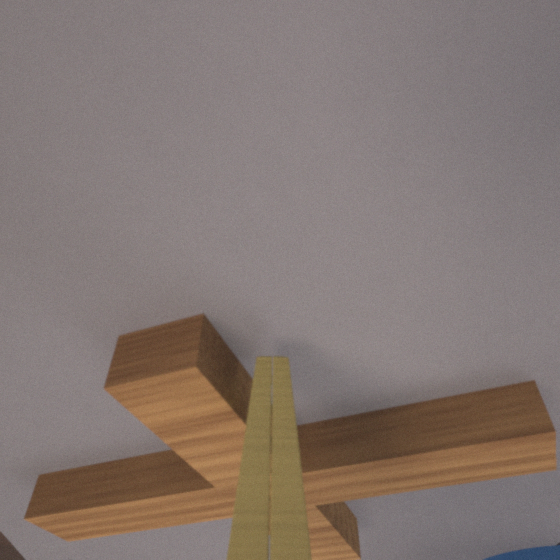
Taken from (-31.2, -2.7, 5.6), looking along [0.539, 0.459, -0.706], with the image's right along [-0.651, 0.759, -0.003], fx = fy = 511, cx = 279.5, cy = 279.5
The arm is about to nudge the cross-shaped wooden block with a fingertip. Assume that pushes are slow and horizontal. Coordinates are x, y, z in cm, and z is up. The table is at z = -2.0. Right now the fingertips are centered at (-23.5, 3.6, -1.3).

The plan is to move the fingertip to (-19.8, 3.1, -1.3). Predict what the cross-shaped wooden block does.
It slides, and turns counterclockwise by about 20° (seen from above).

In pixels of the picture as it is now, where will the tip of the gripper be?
(169, 425)

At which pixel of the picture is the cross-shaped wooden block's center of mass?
(267, 472)

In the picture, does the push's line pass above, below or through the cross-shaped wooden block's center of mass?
Above it
